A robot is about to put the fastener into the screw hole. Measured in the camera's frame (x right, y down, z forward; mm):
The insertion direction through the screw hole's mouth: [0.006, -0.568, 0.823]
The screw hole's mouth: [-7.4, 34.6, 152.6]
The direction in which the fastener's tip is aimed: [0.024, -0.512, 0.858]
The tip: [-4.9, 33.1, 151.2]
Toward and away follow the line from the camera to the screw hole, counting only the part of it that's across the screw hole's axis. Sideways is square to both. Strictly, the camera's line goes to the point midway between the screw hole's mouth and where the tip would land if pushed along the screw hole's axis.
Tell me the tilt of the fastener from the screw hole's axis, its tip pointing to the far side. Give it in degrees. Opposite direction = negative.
+4
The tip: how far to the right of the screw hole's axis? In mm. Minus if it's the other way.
+2
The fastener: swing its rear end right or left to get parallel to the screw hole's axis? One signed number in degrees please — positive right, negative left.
+1
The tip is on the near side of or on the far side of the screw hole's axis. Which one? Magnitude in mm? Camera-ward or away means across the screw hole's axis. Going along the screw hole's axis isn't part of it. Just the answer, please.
Near side, 2 mm
